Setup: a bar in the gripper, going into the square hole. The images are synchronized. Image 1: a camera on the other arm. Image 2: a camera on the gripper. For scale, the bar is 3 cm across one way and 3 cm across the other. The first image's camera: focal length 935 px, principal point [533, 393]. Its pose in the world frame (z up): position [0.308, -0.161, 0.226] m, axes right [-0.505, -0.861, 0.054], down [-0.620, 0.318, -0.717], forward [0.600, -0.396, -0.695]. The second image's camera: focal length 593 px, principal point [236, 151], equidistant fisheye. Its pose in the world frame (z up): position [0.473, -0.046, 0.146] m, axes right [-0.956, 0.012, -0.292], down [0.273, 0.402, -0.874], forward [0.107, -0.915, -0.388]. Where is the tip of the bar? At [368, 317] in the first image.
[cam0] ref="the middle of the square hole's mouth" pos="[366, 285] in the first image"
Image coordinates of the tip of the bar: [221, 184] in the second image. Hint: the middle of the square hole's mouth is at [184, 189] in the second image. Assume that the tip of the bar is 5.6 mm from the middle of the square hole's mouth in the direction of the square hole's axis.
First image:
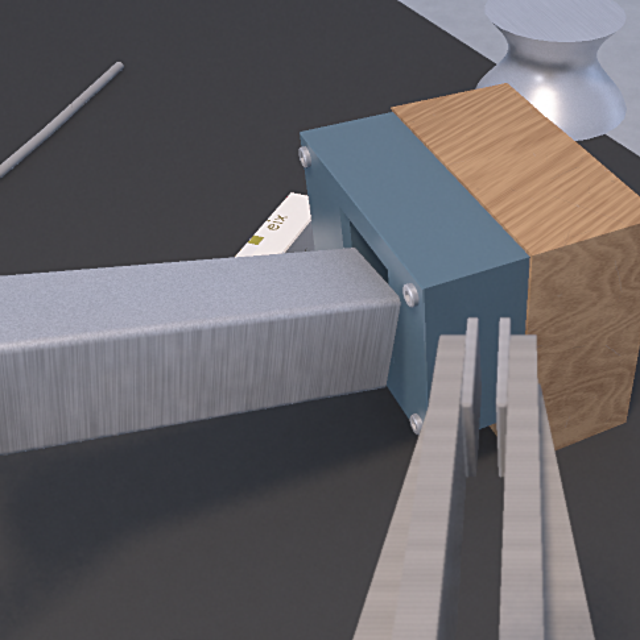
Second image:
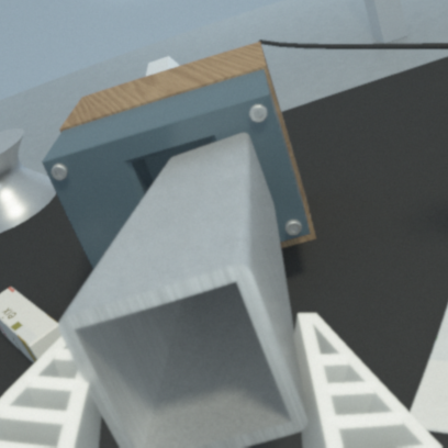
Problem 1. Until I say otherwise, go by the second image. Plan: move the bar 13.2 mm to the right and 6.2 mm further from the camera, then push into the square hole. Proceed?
No. That move goes the wrong way. Tilt the bar's rear end 3° to the right and 14° further from the camera, pivoting on its tip. Turn it 3° clockwise, as seen from its rear end. Move the bar 13.2 mm to the left and 6.2 mm further from the camera. Then slide it straight in.
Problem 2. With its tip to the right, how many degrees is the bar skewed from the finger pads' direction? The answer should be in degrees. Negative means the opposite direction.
4
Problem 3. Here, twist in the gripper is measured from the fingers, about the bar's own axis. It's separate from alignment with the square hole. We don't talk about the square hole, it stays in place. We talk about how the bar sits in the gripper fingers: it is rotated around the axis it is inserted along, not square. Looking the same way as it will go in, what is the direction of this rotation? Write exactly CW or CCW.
CCW
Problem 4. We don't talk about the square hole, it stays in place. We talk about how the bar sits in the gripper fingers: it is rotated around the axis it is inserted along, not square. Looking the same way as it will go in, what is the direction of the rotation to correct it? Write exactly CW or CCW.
CW
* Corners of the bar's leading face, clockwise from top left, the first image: [352, 244], [401, 299], [385, 390], [339, 333]
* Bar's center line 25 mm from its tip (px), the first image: [283, 328]
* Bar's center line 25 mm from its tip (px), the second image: [218, 202]
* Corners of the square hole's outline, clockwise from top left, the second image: [130, 164], [211, 141], [236, 213], [159, 234]
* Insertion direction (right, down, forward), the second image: [-0.01, -0.40, 0.92]
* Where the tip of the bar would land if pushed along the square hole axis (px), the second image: [221, 177]
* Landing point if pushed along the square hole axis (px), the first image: [387, 311]
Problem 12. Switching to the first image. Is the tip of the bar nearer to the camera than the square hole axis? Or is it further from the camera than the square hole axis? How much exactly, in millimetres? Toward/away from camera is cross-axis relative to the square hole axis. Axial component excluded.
Nearer, 11.6 mm
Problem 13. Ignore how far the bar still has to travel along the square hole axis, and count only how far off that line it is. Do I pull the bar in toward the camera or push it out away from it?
Push it out away from the camera, 11.6 mm.
